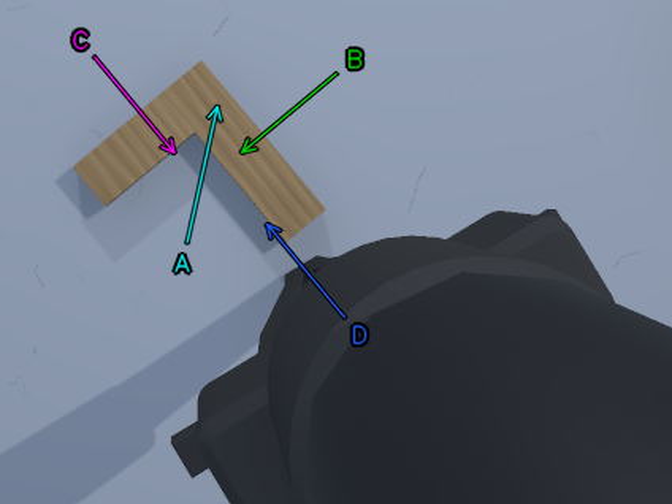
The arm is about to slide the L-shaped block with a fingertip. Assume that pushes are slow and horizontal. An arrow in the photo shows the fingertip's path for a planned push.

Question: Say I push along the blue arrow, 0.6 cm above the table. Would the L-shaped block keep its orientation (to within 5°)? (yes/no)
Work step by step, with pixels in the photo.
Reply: The push goes from (344, 317) to (267, 224).
In the photo, it goes mostly up.
The center of mass is at (202, 150).
The push's line passes through the center of mass.
Pushing up, through the center of mass, slides it with almost no turn.
Answer: yes
